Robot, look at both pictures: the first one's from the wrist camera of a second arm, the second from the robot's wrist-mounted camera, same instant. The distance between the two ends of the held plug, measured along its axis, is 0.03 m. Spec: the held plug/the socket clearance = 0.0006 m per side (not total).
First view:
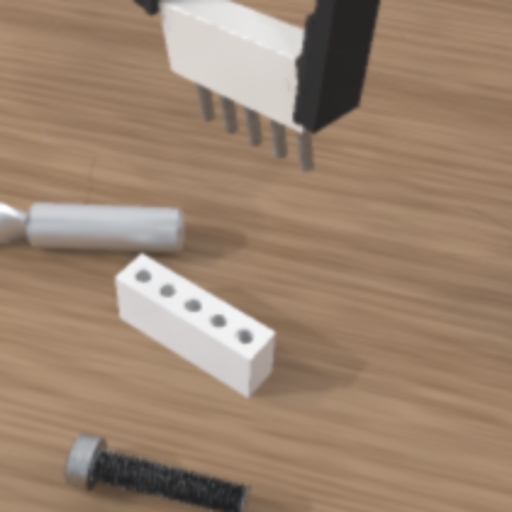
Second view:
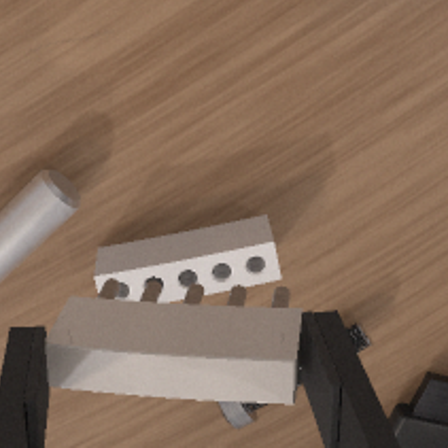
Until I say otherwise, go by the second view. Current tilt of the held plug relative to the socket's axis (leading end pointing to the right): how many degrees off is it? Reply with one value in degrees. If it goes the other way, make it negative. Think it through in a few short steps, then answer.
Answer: Leading end at [196, 290]
20 mm back along its center line: [178, 345]
If it were straight, that would be at [200, 342]
The difference has a component of 22.3 px to the left
At about 5.94 px/mm, that's 22.3 / 5.94 = 3.8 mm
Its rear end leans asin(3.8 / 20) = 11° that way, so its leading end points to the right
So: 11
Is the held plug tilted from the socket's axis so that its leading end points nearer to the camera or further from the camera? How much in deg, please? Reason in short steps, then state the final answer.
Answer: Leading end at [196, 290]
20 mm back along its center line: [178, 345]
If it were straight, that would be at [200, 342]
The difference has a component of 2.6 px further from the camera
At about 4.92 px/mm, that's 2.6 / 4.92 = 0.5 mm
Its rear end leans asin(0.5 / 20) = 1° that way, so its leading end points nearer to the camera
So: Nearer, 1°
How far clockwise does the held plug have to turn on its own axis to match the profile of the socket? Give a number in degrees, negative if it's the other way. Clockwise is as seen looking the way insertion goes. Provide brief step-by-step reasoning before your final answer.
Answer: Across its leading end, its midline runs from [104, 284] to [289, 293]
Matched to the socket, that would run from [106, 298] to [288, 279]
So it's rolled about 10° clockwise
So: -10
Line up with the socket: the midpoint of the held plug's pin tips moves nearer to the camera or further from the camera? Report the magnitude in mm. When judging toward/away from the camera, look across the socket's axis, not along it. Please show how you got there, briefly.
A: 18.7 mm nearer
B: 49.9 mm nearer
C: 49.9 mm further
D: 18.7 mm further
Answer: The second view: leading end at [196, 290], socket at [188, 279]
The first view: leading end at [255, 142], socket at [193, 304]
Let g be the gap along the axis, d the offset away from the second view's camera, and s the offset to the right in the second view
s ≈ 1.5 mm
In the second view it looks 2.3 mm out along the axis: 0.45 g + 0.89 d - 0.01 s = 2.3
In the first view it looks 36.0 mm out along the axis: 0.64 g - 0.53 d - 0.56 s = 36.0
Solving: g = 42.1 mm, d = -18.7 mm
So: D
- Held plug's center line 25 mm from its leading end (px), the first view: [241, 40]
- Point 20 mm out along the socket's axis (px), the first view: [192, 249]
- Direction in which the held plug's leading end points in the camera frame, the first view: [0.10, 0.72, 0.68]
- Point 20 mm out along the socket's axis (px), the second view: [190, 319]
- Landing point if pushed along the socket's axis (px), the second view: [189, 206]
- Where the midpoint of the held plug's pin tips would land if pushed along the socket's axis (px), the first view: [250, 268]
